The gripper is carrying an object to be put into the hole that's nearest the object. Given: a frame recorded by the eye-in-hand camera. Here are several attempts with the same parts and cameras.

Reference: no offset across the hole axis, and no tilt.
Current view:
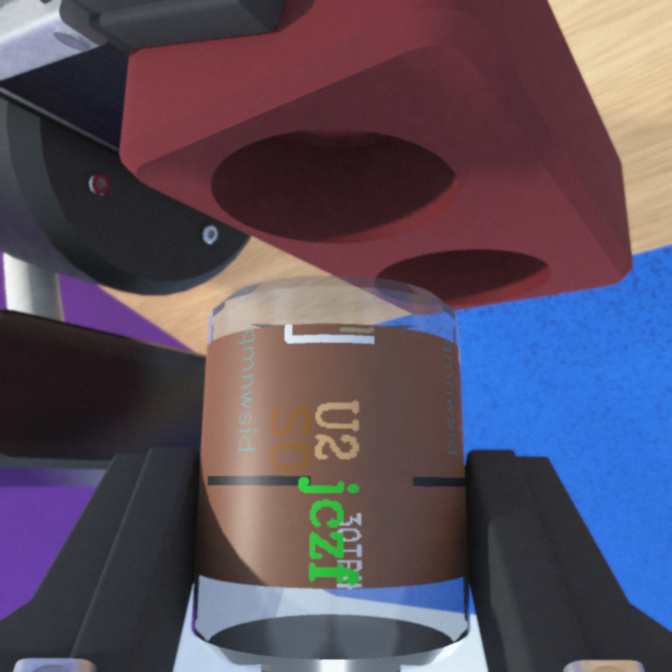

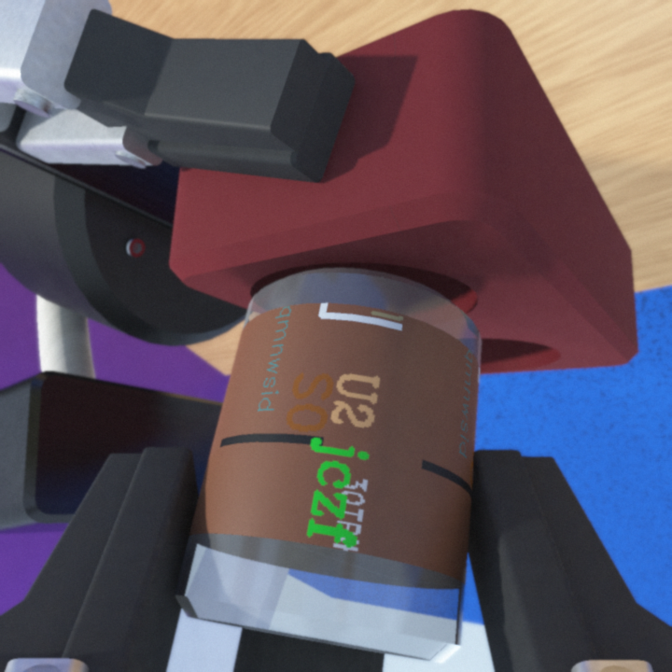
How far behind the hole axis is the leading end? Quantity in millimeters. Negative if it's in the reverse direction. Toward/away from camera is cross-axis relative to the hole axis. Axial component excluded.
-5.8

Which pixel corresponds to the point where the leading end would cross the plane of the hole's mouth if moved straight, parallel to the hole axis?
[365, 291]

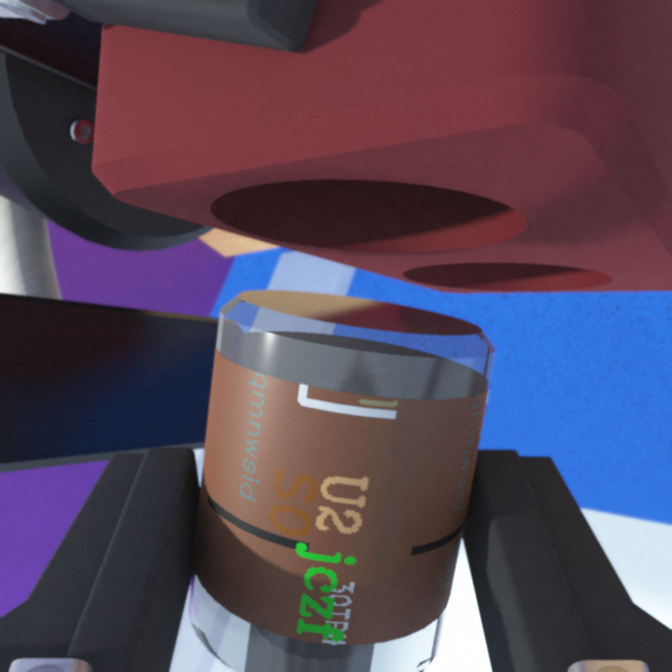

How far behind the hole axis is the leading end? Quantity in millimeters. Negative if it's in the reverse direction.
5.6

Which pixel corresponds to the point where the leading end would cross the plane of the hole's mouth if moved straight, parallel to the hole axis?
[364, 234]
